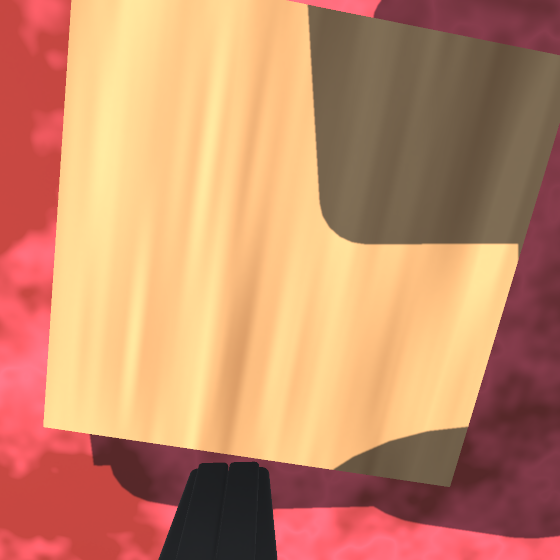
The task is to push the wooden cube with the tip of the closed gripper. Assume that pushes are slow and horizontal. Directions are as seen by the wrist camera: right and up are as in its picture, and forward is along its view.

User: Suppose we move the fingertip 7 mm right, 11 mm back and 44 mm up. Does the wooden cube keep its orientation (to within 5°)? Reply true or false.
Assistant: true

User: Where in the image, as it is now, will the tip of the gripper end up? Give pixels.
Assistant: (264, 303)

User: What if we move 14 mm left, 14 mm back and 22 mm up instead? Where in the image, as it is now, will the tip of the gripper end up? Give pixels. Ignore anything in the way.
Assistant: (141, 429)

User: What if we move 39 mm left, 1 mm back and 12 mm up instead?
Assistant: (36, 461)

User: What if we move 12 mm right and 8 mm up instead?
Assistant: (293, 477)

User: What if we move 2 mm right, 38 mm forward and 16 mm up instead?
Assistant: (253, 393)
